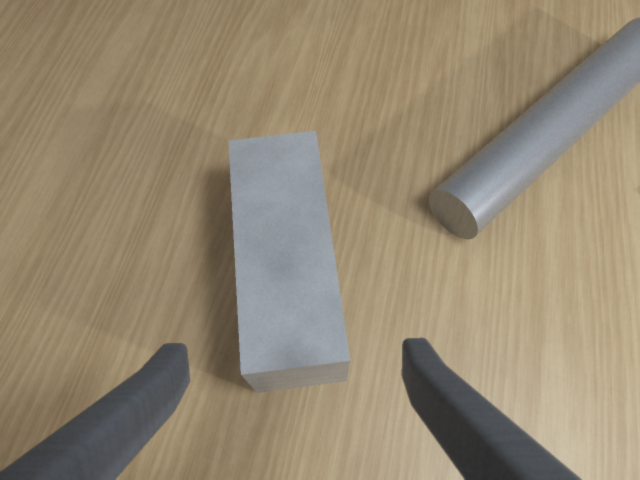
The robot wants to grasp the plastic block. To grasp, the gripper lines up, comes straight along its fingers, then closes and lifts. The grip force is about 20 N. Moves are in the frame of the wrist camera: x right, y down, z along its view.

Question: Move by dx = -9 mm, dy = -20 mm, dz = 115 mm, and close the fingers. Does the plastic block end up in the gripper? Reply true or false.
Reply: true

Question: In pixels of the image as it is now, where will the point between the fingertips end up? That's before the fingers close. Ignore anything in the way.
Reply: (289, 273)
